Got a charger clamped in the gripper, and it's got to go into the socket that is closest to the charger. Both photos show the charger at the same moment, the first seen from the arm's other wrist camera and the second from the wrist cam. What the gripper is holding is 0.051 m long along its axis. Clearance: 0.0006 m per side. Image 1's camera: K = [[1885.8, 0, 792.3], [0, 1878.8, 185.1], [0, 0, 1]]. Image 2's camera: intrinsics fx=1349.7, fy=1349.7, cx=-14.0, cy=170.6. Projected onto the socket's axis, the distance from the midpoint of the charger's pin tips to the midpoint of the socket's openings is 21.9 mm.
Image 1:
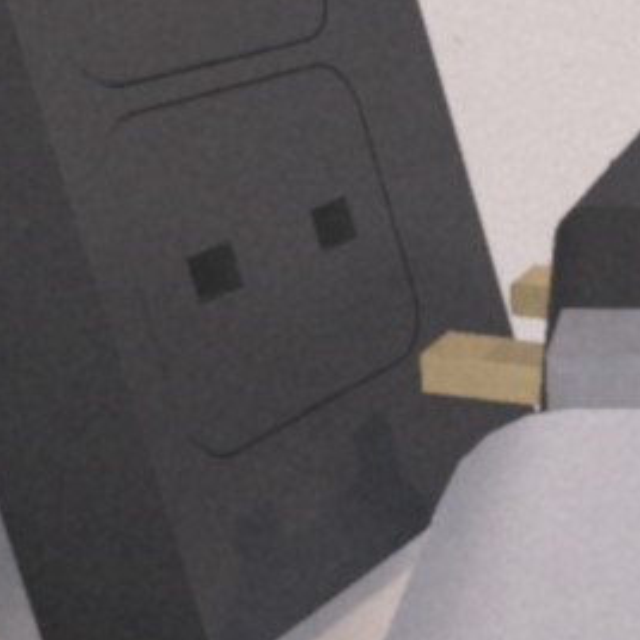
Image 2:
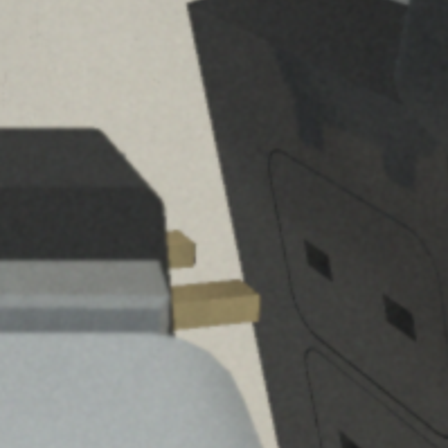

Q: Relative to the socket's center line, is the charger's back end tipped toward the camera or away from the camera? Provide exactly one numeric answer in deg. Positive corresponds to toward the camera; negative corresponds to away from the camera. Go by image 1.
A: -7
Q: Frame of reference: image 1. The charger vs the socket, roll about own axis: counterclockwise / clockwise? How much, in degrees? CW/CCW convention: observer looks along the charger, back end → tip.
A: counterclockwise, 4°
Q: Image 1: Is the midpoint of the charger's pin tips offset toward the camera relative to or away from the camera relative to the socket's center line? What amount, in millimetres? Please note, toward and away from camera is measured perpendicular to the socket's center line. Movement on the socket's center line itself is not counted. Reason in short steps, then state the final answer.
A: Image 1: tip at (477, 323), socket at (277, 247)
Image 2: tip at (218, 272), socket at (356, 287)
Let g be the gap along the axis, d the offset away from image 1's camera, and s the offset downward in image 1
s ≈ 12.4 mm
In image 1 it looks 18.3 mm out along the axis: 0.79 g + 0.61 d - 0.02 s = 18.3
In image 2 it looks -10.2 mm across the axis (down is positive): -0.7 d - 0.71 s = -10.2
Solving: g = 21.9 mm, d = 2.0 mm
=> away, 2.0 mm
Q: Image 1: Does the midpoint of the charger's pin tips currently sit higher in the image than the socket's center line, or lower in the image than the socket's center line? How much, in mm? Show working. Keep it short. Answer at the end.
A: Tip at (477, 323), socket at (277, 247)
Gap along the axis ≈ 21.9 mm
Pushed straight in, it lands at (310, 354)
Its miss has a component of 112.0 px down in the image
Scale that way ≈ 9.06 px/mm
Offset = 112.0 / 9.06 = 12.4 mm
=> lower, 12.4 mm
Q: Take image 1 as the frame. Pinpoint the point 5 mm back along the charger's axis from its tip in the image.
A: (521, 328)
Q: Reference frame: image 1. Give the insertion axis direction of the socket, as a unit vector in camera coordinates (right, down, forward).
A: [-0.91, 0.19, 0.38]
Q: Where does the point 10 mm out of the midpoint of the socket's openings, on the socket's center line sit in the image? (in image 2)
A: (301, 312)
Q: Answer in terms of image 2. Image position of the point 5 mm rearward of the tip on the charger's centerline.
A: (187, 275)
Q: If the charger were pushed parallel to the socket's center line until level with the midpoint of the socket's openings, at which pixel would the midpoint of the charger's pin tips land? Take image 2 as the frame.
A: (344, 218)
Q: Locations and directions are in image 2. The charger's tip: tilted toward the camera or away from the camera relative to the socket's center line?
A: away
